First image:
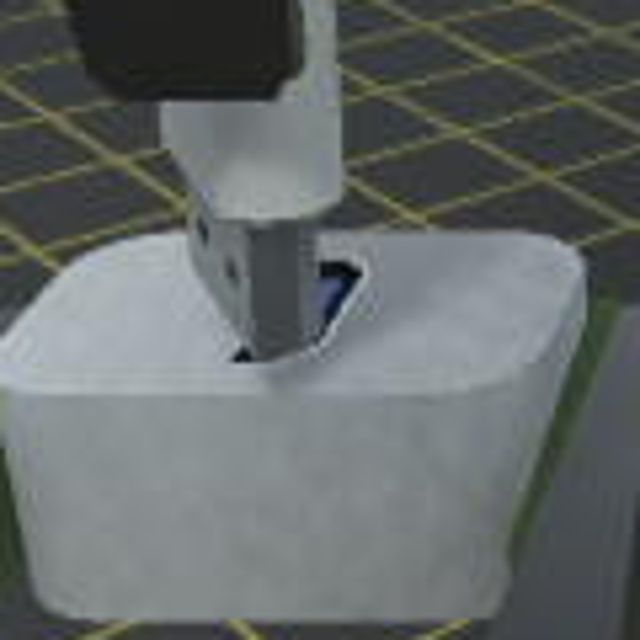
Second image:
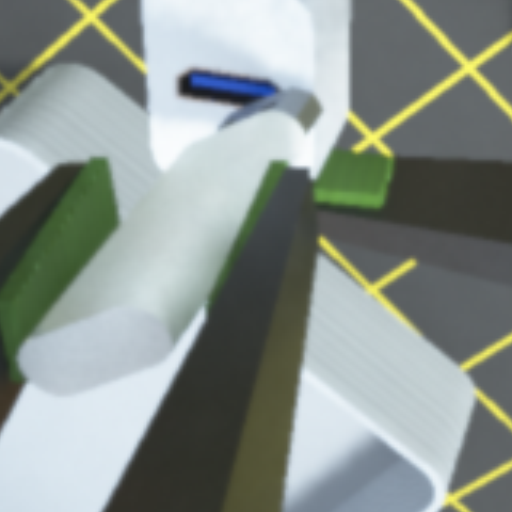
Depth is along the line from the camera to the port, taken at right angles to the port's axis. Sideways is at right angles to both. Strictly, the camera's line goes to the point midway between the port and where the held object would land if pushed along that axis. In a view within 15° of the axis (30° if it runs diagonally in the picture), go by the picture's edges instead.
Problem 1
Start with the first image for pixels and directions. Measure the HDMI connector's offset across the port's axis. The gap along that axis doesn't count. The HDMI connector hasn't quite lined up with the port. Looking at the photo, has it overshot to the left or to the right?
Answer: It has overshot to the left.
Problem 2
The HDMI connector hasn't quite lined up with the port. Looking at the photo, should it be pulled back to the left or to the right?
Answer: It should be pulled back to the right.
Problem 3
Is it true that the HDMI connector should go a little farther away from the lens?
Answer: Yes
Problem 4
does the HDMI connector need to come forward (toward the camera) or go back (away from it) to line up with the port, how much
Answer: back, 5.9 mm
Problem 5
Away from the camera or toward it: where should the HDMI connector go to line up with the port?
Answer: Away from it
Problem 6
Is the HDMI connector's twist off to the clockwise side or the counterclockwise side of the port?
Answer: counterclockwise
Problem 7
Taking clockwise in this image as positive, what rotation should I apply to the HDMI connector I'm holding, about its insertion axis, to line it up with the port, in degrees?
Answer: +34°
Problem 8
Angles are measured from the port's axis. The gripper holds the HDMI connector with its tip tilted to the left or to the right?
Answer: The tip is tilted to the left.
